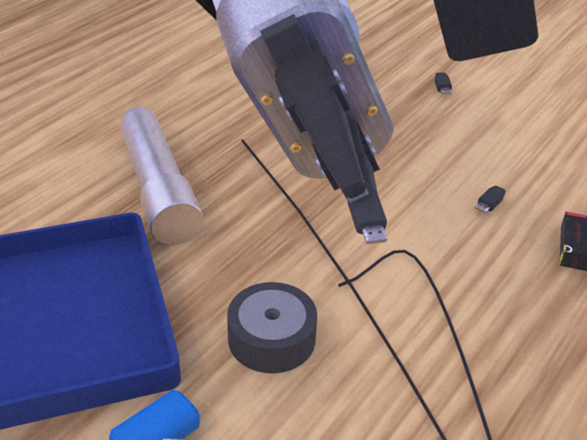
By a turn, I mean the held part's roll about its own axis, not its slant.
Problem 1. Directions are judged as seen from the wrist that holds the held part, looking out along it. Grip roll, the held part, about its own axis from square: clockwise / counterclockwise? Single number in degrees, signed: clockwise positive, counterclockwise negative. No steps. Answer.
-26
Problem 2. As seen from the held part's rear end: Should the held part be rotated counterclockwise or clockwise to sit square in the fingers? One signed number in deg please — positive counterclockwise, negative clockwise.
-26
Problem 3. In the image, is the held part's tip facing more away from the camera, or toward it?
Toward
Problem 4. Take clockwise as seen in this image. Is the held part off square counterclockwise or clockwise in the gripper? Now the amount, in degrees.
26° clockwise
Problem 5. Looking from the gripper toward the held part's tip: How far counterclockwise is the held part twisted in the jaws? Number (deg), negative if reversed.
26
